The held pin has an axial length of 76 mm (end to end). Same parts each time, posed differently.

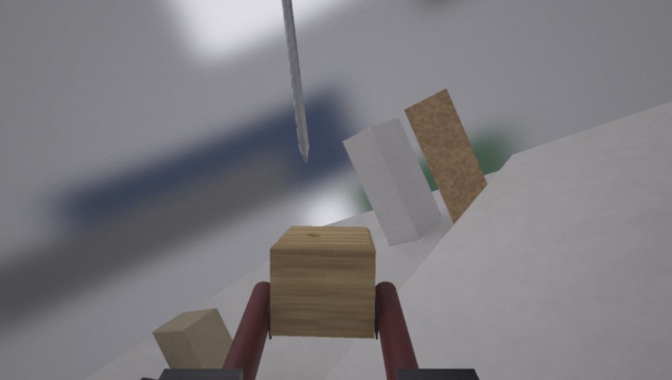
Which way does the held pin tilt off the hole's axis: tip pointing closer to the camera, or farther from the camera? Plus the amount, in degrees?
1.8 degrees closer
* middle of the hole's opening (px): (315, 234)

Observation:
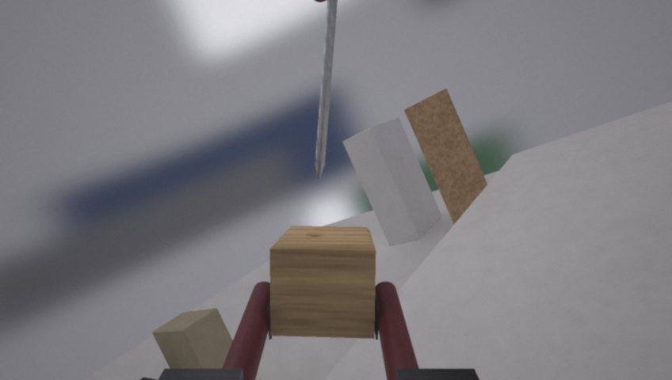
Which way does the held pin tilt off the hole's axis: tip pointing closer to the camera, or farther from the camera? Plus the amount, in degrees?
0.2 degrees farther
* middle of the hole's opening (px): (315, 234)

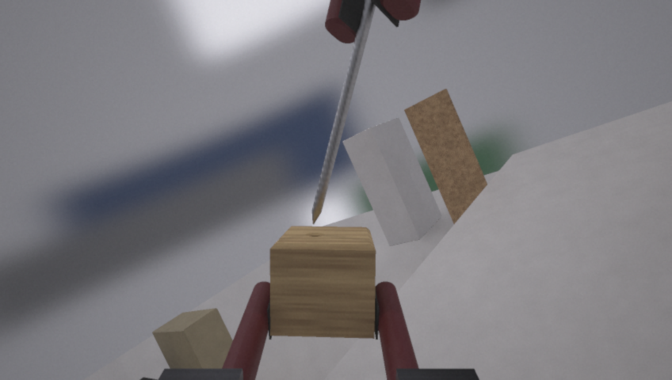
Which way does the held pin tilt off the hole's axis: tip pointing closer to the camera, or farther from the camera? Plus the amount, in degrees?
17.7 degrees farther
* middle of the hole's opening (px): (315, 234)

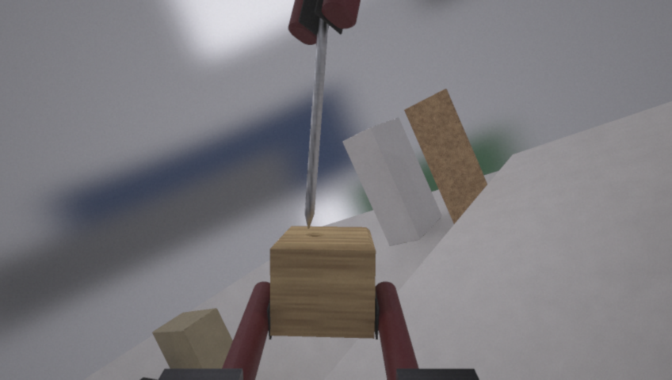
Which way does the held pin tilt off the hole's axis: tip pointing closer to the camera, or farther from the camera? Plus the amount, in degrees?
3.3 degrees farther
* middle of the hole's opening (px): (315, 234)

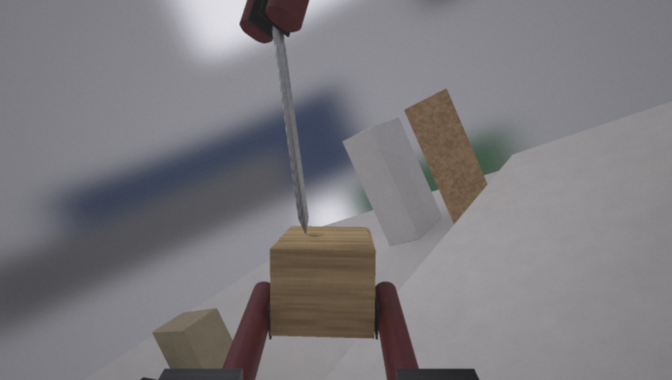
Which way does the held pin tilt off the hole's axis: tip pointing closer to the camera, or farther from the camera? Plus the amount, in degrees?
0.4 degrees farther
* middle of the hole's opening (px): (315, 234)

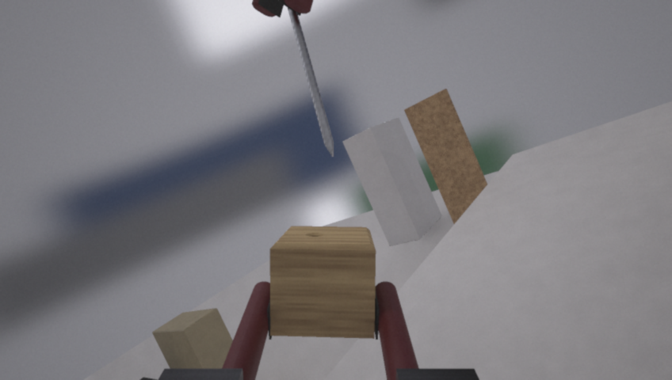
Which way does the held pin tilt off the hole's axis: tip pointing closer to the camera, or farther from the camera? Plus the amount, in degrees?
20.0 degrees closer
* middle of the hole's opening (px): (315, 234)
